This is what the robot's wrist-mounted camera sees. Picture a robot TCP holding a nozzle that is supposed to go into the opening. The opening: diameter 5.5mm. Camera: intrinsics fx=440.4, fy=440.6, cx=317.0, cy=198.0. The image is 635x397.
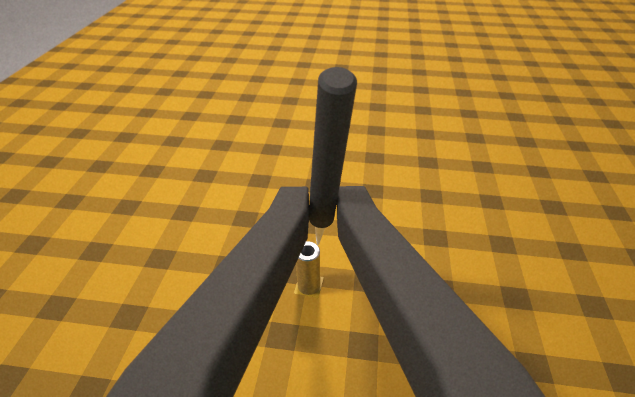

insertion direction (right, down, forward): [0.01, 0.71, 0.70]
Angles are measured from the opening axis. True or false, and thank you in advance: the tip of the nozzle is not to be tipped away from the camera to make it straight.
True
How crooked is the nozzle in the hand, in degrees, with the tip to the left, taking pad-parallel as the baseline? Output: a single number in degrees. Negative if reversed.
3.9
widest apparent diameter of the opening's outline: 14 px
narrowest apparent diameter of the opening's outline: 11 px
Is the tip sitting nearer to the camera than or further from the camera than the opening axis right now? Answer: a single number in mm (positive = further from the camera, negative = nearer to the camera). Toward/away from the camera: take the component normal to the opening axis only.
1.8
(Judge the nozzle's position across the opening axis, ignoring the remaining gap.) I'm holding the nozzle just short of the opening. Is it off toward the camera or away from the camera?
It's off away from the camera.
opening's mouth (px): (307, 250)
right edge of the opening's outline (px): (314, 250)
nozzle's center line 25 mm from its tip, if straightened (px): (317, 196)
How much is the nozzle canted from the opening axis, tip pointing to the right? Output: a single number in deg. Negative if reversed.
-3.3
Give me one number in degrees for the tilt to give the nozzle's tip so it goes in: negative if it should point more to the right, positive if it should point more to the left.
-3.3°
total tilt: 12.9°
